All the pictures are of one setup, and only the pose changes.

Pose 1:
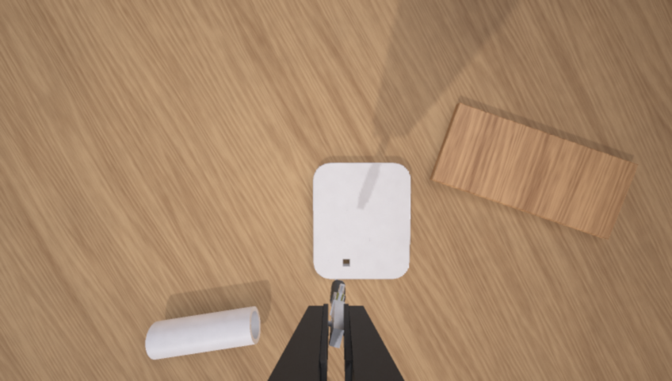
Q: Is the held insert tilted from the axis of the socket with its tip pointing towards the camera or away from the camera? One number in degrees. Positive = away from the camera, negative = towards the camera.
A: 1.6
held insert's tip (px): (338, 283)
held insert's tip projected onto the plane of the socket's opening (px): (337, 261)
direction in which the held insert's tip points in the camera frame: [0.02, -0.04, 1.00]

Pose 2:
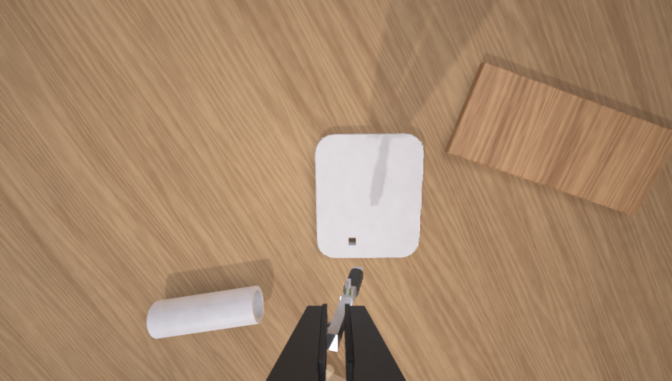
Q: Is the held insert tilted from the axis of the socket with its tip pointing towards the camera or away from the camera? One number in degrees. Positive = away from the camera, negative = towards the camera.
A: 2.4
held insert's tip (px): (358, 270)
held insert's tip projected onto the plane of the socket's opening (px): (354, 247)
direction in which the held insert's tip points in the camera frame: [0.24, -0.21, 0.95]
